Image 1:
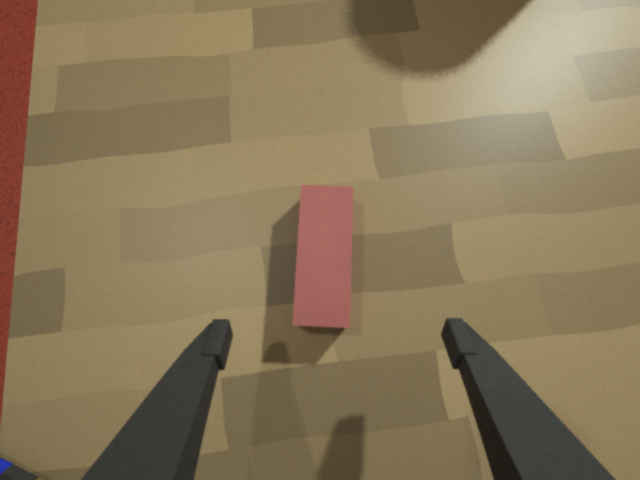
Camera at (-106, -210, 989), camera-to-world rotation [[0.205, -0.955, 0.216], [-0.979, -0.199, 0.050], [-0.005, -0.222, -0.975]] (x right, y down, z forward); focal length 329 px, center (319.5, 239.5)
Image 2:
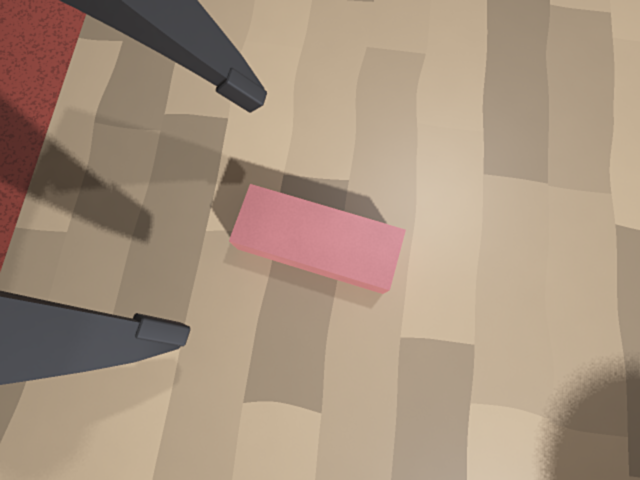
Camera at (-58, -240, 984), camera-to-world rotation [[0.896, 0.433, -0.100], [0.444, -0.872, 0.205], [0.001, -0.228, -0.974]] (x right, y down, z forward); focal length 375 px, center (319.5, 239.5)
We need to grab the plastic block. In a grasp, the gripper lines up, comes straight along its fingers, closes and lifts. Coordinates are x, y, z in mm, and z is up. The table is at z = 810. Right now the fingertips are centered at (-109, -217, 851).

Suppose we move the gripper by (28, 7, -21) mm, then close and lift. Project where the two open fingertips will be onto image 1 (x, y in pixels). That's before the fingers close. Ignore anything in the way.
(244, 264) and (420, 264)

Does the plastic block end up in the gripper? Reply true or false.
true

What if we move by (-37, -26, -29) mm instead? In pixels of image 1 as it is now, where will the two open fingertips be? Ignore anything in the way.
(281, 417) and (466, 416)

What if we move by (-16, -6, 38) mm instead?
(201, 394) and (505, 393)

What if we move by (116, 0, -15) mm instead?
(297, 104) and (459, 103)
